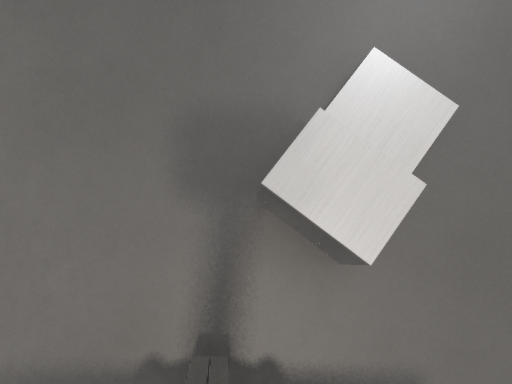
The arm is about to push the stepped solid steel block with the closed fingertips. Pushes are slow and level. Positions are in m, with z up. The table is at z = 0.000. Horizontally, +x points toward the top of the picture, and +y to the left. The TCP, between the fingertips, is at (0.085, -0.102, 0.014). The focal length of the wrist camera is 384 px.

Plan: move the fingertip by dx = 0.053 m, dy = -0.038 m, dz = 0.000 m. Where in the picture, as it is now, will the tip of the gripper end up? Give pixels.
(322, 209)

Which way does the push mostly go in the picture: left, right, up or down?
up

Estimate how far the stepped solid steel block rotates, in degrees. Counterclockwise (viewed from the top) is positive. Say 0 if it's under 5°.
0

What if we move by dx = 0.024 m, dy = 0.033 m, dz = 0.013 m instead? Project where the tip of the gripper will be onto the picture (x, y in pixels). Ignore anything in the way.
(98, 298)
